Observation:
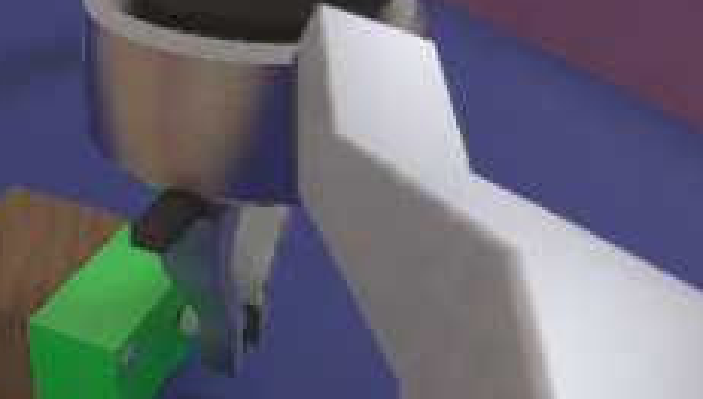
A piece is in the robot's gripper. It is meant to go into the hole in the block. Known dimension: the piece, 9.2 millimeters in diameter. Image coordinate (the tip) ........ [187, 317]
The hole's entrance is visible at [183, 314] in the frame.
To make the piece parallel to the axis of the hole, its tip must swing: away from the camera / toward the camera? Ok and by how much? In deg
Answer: 0.0 degrees

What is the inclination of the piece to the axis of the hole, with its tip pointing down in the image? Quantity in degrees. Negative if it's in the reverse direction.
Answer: 0.0

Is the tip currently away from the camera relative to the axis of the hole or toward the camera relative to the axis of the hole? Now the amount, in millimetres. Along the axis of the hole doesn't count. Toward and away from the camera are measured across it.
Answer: Can't tell exactly from this view: somewhere between 6.0 mm toward and 5.0 mm away. I'd look again from closer, or from another side.

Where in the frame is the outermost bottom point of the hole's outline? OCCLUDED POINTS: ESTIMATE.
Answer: [178, 331]

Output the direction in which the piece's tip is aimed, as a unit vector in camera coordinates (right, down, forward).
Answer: [-0.93, -0.29, 0.23]

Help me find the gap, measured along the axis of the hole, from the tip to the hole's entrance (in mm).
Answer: 1.1 mm

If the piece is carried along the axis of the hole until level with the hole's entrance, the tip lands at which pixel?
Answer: [183, 316]
